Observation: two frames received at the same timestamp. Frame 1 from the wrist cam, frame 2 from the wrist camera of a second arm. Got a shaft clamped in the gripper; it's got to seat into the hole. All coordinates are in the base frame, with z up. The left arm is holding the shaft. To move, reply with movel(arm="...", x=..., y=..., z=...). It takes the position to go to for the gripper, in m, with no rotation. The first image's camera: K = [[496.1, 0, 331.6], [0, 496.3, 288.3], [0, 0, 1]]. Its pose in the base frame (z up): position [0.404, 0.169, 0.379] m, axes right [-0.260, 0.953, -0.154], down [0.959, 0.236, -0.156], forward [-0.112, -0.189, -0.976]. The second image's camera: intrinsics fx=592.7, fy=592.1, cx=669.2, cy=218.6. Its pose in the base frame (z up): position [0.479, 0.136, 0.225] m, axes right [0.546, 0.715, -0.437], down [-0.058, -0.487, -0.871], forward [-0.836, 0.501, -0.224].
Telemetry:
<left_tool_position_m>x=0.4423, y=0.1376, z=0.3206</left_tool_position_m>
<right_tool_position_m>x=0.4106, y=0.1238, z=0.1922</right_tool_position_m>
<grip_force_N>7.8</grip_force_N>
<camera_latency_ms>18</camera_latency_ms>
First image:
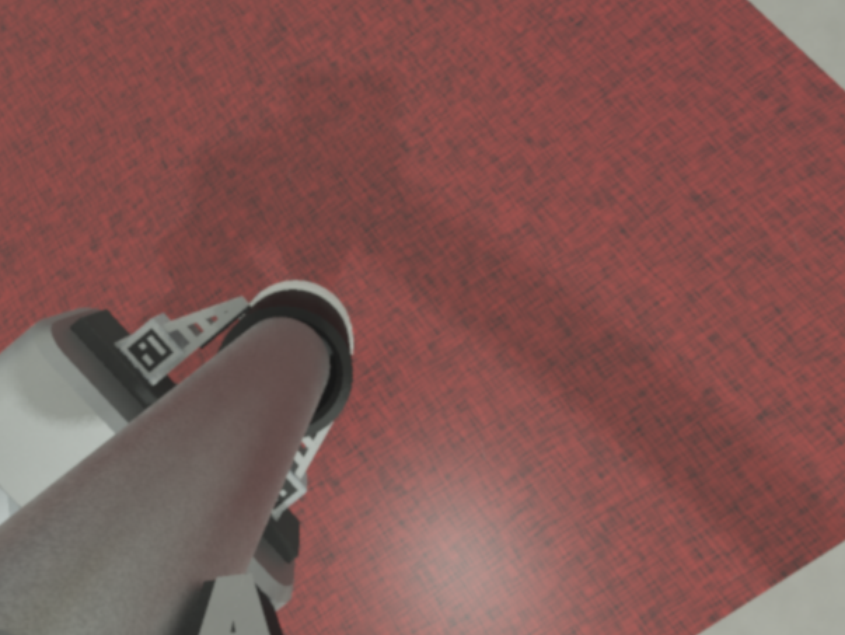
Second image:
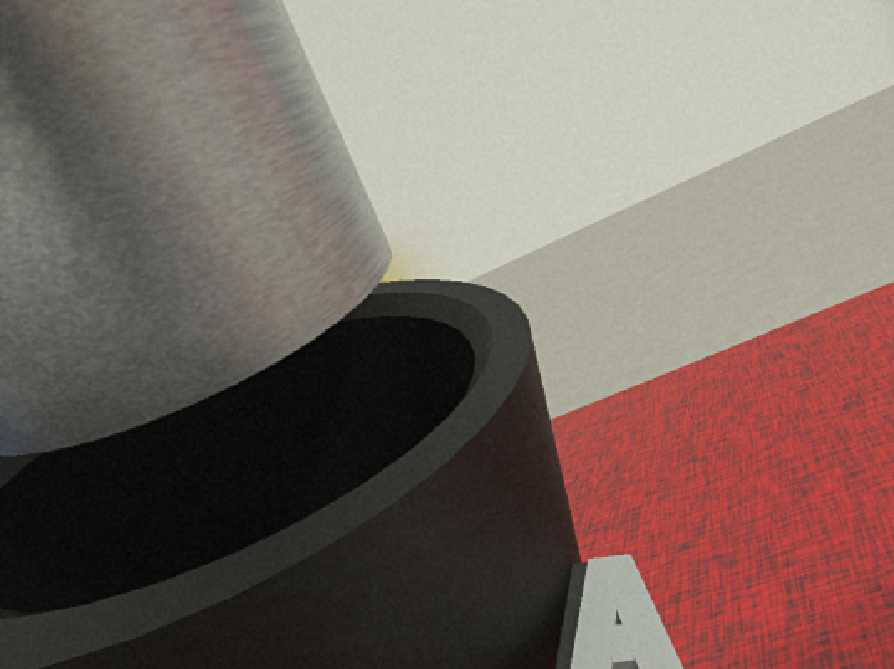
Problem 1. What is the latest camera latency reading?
18 ms
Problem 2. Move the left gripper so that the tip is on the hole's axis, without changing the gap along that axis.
movel(arm="left", x=0.4475, y=0.1386, z=0.3190)
